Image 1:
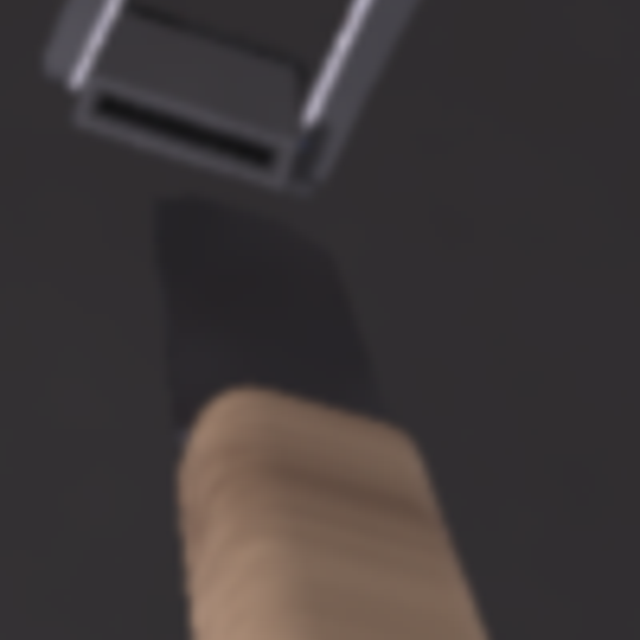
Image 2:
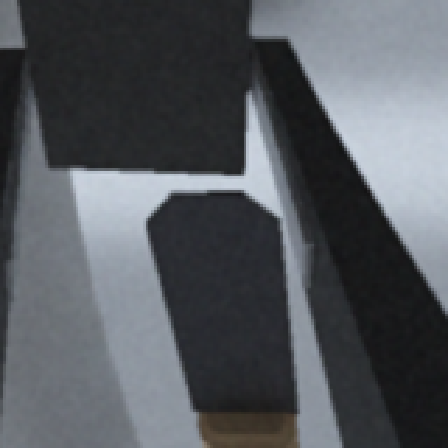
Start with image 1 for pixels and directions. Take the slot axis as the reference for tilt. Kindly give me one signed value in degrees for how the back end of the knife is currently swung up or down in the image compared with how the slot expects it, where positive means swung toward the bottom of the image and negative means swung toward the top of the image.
+3°
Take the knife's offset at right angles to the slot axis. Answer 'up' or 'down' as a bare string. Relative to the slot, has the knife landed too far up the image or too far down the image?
down
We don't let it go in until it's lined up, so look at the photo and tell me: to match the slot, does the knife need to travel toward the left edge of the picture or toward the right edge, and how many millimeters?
Toward the left edge, 6 mm
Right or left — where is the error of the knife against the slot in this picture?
Right
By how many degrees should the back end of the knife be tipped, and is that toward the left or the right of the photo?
5°, toward the left.
